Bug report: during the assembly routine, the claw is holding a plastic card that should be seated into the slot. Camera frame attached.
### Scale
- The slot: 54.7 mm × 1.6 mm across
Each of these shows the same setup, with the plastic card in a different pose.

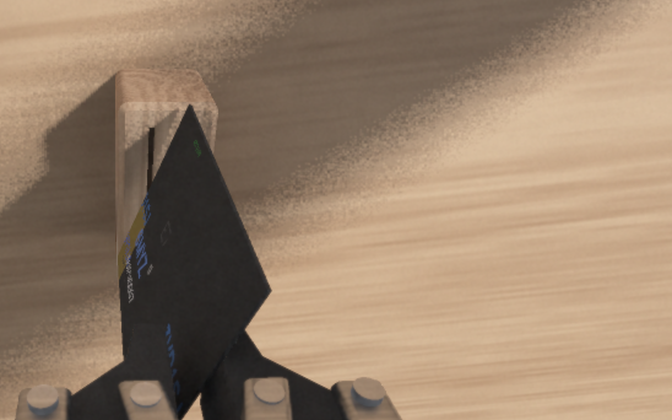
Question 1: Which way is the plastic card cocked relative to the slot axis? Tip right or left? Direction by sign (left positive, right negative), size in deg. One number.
0
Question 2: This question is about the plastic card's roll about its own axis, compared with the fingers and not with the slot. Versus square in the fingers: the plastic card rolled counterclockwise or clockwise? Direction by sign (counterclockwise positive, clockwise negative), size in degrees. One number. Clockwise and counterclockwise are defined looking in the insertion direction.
-21
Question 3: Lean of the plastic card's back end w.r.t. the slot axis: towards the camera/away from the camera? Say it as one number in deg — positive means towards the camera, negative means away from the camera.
0
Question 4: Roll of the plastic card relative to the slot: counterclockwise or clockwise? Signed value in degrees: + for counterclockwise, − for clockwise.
-21
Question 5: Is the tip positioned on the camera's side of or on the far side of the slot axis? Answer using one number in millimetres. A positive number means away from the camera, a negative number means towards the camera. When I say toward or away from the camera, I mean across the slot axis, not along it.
-10.1
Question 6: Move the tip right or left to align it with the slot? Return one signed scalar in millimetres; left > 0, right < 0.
2.1
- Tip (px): x=151, y=186
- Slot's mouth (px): x=148, y=210
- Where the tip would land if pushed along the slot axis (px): x=150, y=181

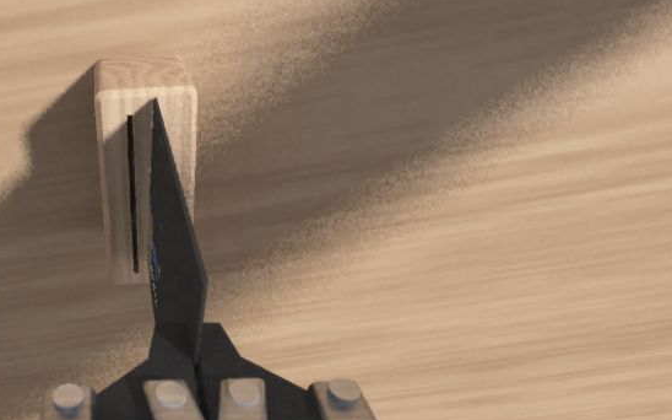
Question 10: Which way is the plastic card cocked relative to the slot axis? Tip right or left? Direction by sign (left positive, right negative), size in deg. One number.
0
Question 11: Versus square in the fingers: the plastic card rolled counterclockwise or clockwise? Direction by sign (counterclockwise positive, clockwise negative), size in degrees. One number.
0
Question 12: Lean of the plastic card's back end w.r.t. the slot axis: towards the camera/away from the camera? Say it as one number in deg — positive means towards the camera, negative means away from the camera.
0
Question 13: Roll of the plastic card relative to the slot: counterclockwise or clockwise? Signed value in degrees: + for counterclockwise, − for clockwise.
-3
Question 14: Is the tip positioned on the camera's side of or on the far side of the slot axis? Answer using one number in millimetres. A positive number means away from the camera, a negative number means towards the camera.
-4.8
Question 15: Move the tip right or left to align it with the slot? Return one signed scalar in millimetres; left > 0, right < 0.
6.2
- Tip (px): x=151, y=186
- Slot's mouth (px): x=133, y=202
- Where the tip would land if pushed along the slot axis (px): x=151, y=185

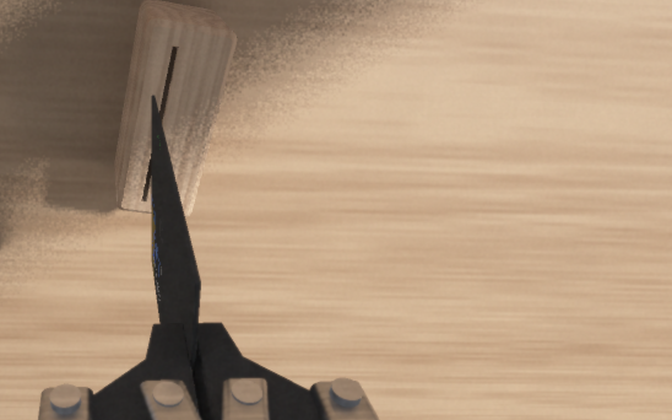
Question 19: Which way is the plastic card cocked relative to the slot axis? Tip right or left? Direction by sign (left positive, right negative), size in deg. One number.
0
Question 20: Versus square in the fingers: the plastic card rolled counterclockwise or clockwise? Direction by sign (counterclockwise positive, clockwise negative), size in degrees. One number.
2
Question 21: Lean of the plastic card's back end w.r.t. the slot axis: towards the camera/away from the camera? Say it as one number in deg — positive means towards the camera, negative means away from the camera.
0
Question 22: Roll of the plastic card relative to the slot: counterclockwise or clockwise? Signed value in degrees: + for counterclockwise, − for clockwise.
11
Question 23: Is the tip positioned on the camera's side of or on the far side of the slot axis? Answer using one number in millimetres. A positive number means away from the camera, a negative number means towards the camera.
4.4
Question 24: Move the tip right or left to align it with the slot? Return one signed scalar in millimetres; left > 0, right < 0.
-5.2
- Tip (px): x=152, y=184
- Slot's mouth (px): x=158, y=131
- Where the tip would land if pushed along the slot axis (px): x=145, y=146

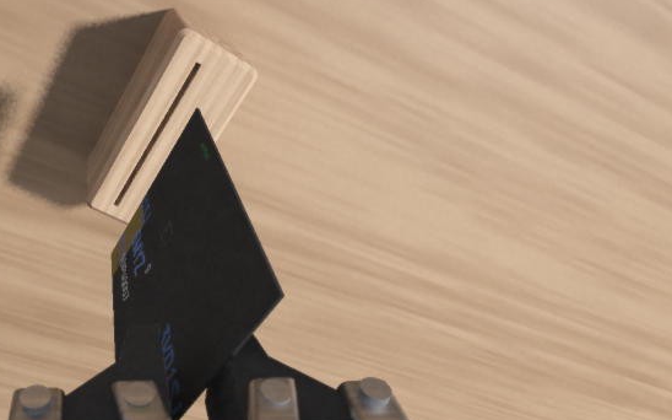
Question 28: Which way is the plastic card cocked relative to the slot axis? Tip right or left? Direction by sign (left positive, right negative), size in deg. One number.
0
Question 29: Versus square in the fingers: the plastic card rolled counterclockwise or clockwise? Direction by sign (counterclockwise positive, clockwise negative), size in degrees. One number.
-27
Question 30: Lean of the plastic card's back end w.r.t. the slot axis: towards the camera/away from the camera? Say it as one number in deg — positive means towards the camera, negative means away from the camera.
-1
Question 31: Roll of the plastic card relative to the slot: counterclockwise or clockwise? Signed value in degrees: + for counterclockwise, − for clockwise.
1
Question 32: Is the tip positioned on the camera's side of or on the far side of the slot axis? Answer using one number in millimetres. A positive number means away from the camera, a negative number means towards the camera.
5.7
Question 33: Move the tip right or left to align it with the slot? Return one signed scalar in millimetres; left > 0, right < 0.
-3.6
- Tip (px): x=151, y=186
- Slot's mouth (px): x=153, y=140
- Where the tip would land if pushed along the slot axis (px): x=146, y=158

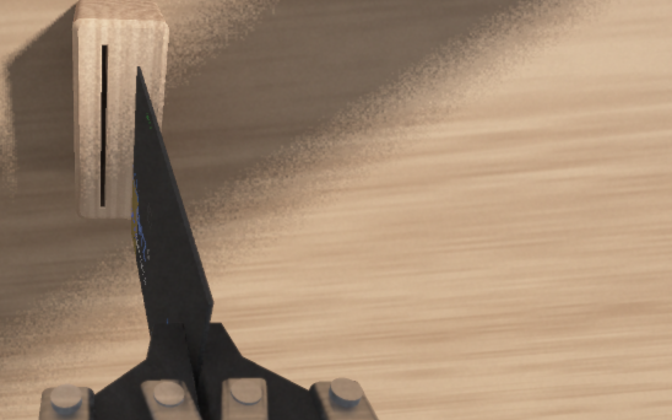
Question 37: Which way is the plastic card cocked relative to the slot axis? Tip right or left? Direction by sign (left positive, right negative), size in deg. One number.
3
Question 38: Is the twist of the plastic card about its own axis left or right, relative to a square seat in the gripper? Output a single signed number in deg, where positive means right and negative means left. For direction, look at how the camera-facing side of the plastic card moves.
0
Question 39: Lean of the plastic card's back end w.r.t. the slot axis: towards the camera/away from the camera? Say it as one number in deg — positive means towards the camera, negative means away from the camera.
-8
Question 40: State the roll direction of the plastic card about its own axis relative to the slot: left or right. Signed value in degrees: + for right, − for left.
-1
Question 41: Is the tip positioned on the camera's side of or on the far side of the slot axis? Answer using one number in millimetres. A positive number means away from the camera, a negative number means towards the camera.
-1.1
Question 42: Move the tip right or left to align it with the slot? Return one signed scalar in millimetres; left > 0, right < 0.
9.1
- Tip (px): x=134, y=158
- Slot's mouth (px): x=103, y=133
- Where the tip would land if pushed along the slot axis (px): x=130, y=128

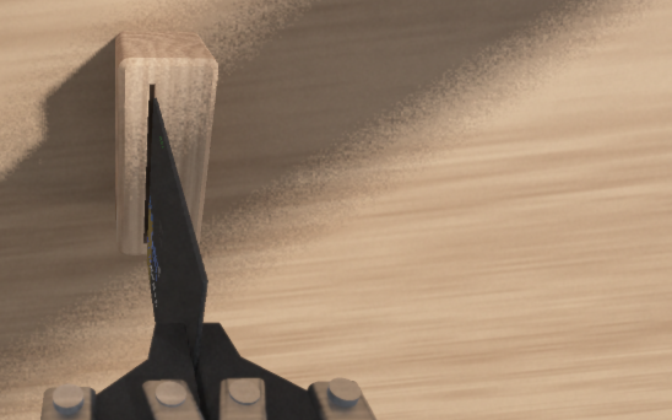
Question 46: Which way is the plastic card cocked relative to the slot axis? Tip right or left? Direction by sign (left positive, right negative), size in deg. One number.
0
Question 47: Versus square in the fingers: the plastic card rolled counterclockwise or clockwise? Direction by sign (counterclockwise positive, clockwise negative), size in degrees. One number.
0
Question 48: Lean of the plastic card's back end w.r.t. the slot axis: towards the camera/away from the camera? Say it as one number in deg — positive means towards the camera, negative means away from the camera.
0
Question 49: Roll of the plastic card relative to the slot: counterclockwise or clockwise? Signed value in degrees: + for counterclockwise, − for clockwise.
0
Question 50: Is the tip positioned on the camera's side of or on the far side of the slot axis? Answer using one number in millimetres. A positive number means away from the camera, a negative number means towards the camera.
0.0
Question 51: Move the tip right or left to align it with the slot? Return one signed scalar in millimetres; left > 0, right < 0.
0.0
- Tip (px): x=151, y=186
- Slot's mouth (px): x=148, y=172
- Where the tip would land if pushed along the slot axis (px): x=148, y=172

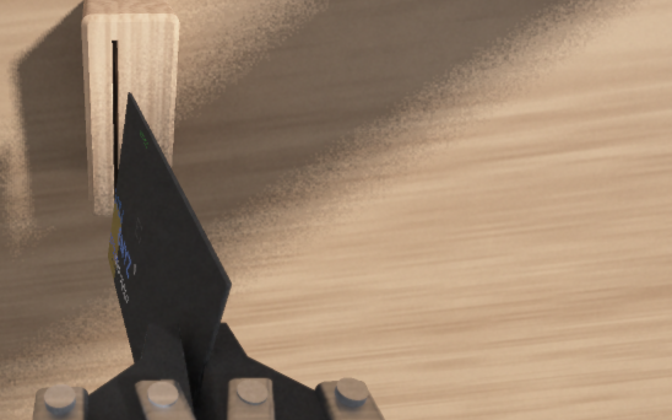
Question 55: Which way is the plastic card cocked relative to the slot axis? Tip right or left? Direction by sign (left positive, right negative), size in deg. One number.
7
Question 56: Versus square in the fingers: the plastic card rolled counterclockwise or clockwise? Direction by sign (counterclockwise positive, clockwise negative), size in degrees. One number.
-6
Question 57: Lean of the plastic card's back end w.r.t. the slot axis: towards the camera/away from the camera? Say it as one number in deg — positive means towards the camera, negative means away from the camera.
-2
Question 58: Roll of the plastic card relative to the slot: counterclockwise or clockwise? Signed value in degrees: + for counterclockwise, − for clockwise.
-7
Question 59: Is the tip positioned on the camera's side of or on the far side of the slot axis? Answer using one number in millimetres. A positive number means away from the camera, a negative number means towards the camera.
7.5
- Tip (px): x=118, y=182
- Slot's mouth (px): x=115, y=130
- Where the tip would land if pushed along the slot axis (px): x=116, y=152

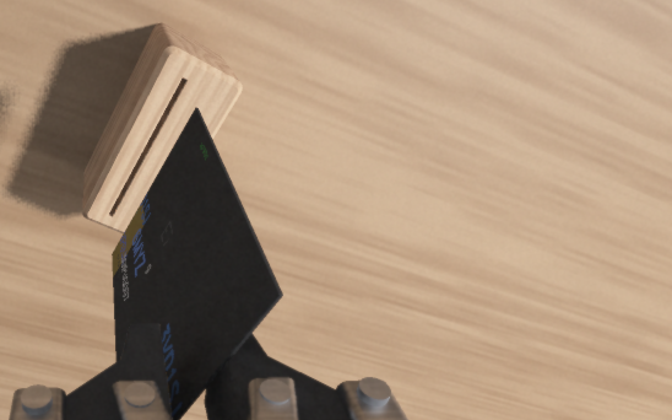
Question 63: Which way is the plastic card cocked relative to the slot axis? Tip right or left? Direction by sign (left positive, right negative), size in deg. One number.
0
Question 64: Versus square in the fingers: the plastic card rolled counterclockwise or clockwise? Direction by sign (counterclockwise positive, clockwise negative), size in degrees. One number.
-26
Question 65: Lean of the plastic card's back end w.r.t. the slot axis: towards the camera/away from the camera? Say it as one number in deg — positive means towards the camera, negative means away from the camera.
0
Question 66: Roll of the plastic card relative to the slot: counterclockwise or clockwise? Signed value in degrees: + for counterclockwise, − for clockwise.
0
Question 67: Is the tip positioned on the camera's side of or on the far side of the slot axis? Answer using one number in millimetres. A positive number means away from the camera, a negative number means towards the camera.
0.2
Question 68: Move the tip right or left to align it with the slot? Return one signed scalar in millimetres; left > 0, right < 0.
0.3
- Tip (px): x=151, y=187
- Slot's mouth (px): x=144, y=153
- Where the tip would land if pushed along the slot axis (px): x=145, y=153
